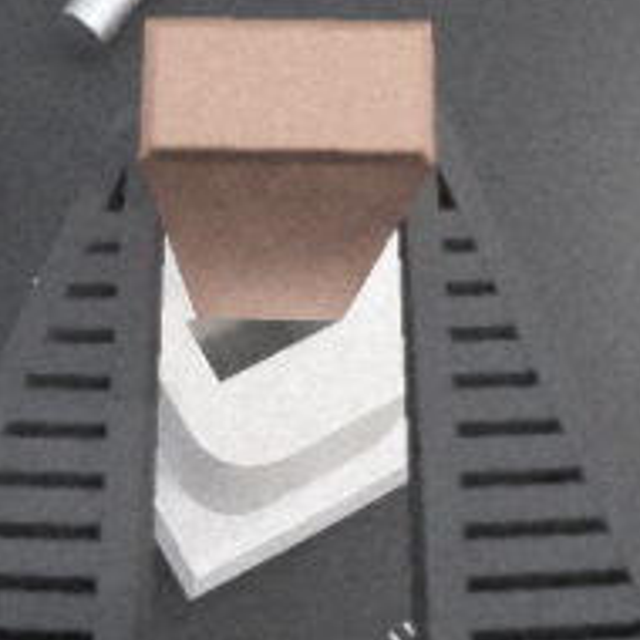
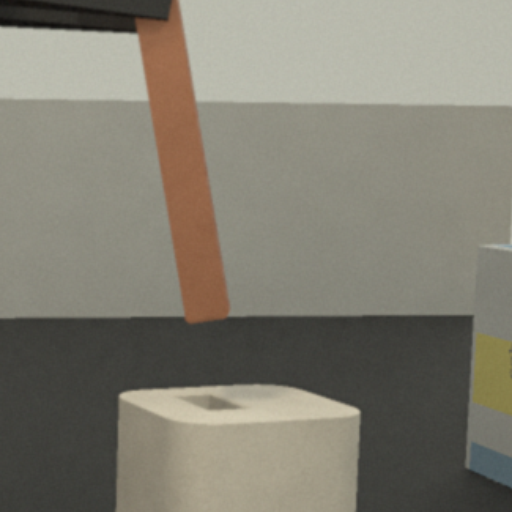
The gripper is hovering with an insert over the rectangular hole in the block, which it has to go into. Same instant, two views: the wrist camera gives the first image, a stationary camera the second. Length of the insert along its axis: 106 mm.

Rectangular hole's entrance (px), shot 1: x=262, y=321
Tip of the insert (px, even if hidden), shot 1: x=270, y=283
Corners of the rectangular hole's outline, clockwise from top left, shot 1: x=184, y=321, x=303, y=261, x=338, y=320, x=219, y=382
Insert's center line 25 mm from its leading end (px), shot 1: x=272, y=257
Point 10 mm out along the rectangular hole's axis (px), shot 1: x=267, y=301
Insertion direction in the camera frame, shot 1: [-0.06, 0.51, 0.86]
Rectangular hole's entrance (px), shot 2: x=209, y=401
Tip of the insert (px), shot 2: x=209, y=318
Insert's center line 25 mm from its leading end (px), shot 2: x=192, y=220
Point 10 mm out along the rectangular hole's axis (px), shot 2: x=211, y=361
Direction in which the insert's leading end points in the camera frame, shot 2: [0.17, 0.99, 0.01]
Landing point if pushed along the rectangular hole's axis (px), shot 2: x=206, y=400
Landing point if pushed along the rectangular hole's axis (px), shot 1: x=258, y=326

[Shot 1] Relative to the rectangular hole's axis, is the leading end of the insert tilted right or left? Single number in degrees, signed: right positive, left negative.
1

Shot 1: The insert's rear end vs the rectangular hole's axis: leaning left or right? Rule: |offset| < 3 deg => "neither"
neither

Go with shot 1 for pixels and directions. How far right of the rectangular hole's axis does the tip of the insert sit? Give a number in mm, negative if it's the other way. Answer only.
-0.3

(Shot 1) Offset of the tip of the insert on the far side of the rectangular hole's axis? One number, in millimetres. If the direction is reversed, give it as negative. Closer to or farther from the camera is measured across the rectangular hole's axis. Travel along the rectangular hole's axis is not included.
-0.9

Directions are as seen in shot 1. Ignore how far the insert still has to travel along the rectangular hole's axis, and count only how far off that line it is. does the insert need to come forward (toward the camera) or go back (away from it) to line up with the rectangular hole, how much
back, 0.9 mm

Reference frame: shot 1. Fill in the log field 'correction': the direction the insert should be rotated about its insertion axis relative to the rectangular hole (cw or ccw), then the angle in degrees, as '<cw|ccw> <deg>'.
ccw 30

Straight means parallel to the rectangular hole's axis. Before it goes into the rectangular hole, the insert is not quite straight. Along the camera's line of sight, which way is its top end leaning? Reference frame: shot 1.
Toward the camera

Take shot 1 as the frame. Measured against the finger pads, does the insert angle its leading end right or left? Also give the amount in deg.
1 deg left

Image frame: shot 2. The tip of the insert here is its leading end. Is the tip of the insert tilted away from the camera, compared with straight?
No

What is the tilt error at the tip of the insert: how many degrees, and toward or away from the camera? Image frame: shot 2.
4° toward the camera
